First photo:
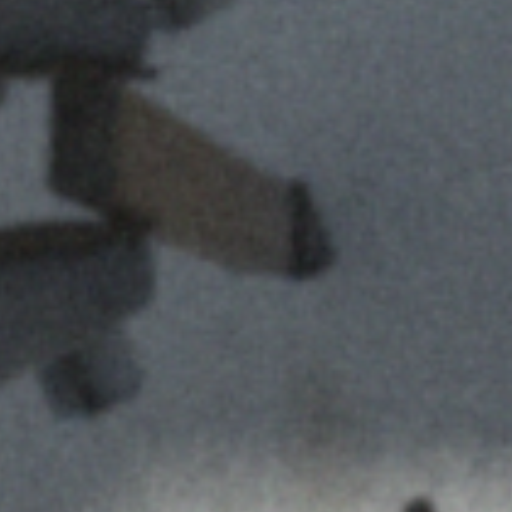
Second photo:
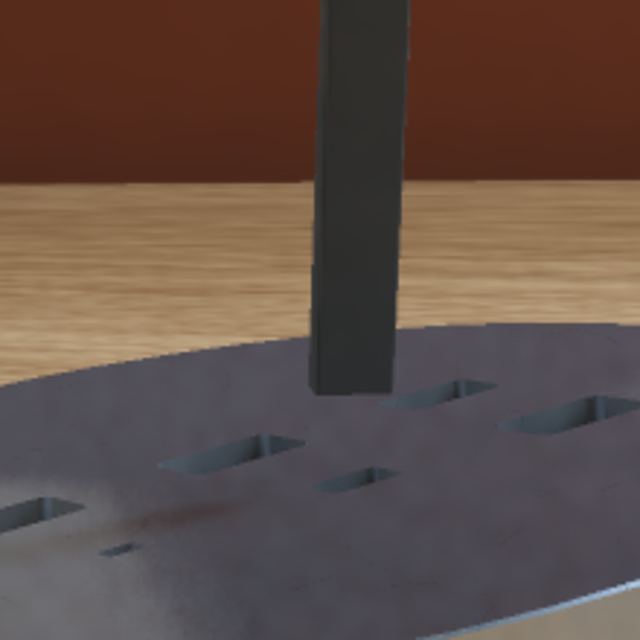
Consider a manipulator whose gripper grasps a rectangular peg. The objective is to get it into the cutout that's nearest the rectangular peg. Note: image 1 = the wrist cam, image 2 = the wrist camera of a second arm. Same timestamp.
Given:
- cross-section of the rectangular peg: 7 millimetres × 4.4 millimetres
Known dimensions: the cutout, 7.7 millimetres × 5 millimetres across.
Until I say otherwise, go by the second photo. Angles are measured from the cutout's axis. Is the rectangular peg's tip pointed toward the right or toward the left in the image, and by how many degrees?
Toward the left, 9°

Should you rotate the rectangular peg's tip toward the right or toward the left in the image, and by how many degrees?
Toward the right, 9°

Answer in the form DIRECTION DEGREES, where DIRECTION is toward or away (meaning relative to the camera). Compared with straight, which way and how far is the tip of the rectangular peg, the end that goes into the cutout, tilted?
away 3

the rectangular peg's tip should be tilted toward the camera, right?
yes
